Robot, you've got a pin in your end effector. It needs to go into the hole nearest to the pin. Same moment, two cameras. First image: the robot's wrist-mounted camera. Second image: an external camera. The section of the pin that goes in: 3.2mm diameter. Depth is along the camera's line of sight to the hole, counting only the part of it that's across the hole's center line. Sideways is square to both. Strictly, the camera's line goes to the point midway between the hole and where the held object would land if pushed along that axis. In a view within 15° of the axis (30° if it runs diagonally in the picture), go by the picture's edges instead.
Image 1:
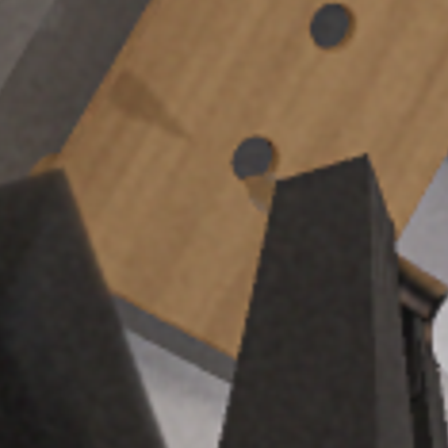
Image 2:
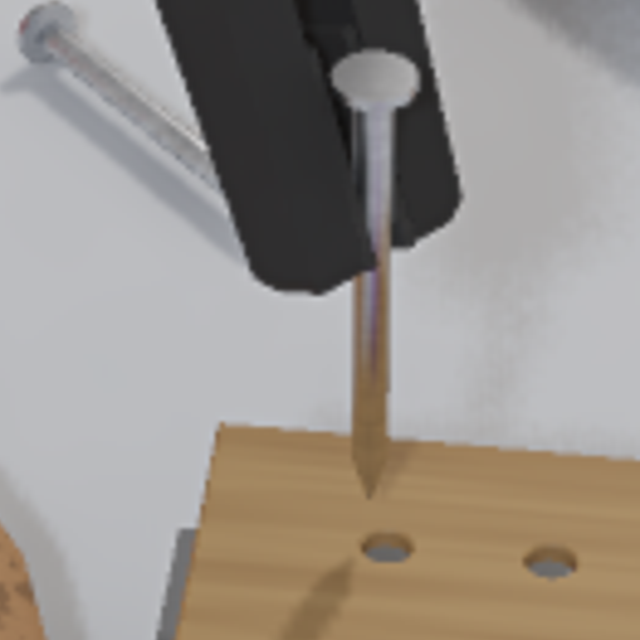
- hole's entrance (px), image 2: (386, 545)
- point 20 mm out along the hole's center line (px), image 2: (396, 358)
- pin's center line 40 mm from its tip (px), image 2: (373, 121)
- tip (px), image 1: (246, 178)
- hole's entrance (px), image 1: (256, 161)
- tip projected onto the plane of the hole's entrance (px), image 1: (231, 170)
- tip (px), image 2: (369, 498)
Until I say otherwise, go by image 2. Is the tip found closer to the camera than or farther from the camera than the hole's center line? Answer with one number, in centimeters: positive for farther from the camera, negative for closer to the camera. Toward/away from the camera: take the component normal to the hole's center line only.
0.17
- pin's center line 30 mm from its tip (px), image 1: (388, 273)
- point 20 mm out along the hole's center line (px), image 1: (340, 208)
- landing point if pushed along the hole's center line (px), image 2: (367, 532)
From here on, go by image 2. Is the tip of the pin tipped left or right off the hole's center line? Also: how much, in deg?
right, 1 degree
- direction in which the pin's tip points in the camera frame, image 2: [0.02, 0.79, 0.62]
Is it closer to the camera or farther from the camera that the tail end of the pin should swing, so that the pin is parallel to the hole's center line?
farther
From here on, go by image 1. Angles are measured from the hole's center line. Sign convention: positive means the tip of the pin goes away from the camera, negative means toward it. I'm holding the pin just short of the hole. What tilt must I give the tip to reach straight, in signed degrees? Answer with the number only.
2
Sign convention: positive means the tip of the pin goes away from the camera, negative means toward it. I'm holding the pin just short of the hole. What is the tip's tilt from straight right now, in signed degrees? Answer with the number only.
-2
